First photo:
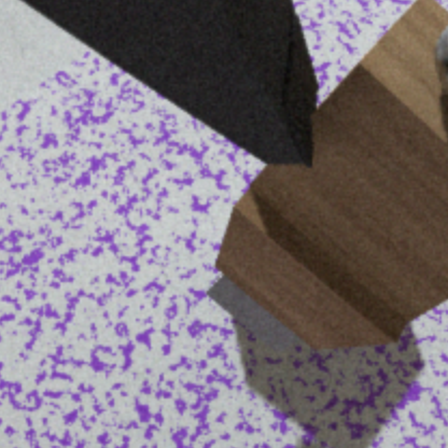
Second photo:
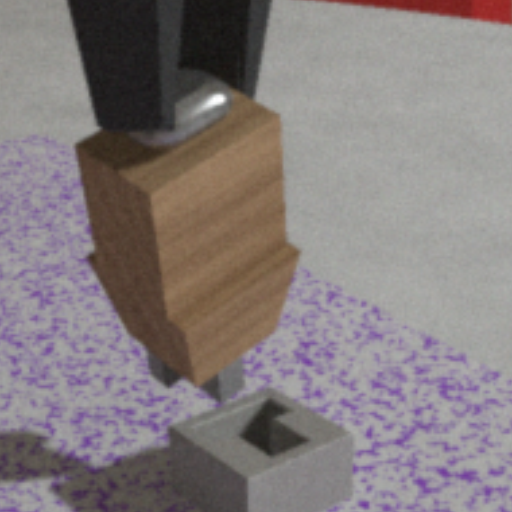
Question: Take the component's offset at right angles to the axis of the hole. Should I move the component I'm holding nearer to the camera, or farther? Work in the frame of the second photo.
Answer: I should move it nearer.
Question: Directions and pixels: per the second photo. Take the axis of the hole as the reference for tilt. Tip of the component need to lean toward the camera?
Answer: Yes
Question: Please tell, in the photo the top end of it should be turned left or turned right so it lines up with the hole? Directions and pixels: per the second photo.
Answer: right
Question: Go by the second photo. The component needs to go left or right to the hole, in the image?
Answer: Right
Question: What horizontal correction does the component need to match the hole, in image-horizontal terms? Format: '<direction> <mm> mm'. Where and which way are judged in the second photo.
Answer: right 12.1 mm
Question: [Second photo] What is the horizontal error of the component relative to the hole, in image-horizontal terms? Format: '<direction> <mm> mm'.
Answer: left 12.1 mm
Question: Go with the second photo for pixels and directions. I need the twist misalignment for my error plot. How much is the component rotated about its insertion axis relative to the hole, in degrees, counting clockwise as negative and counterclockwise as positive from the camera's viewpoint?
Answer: 5°
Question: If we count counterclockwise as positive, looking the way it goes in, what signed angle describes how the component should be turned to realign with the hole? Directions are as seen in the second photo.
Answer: -5°
